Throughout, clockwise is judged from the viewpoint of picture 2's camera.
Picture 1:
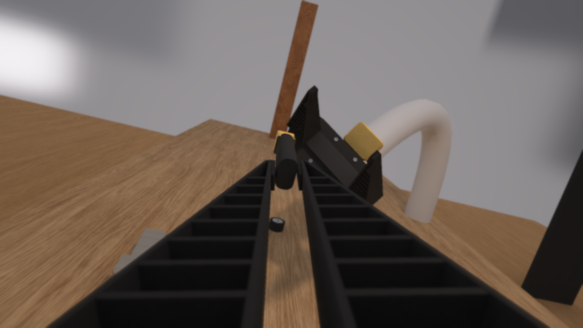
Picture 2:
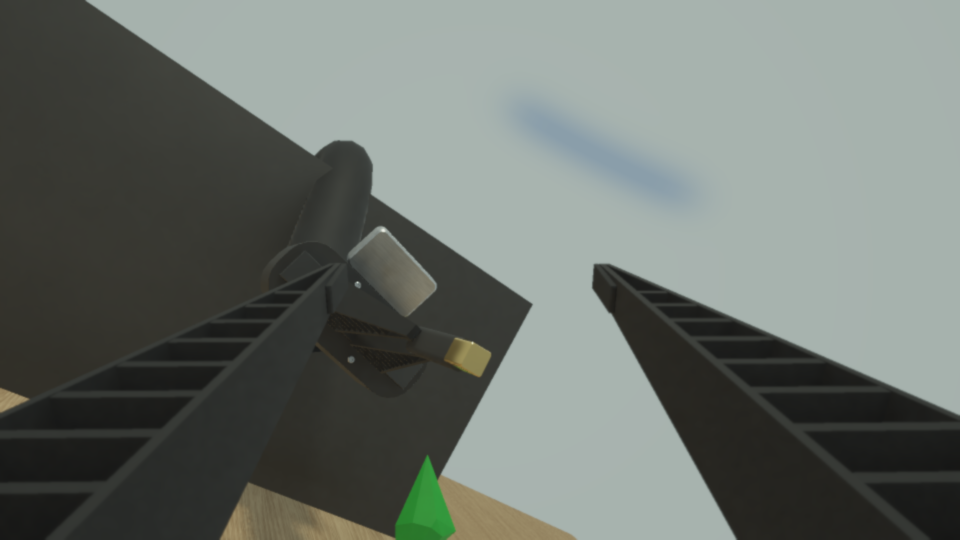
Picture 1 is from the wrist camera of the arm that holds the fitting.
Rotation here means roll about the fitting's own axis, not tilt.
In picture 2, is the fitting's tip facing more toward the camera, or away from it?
toward
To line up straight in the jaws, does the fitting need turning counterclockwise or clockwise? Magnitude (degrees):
13.8 degrees clockwise
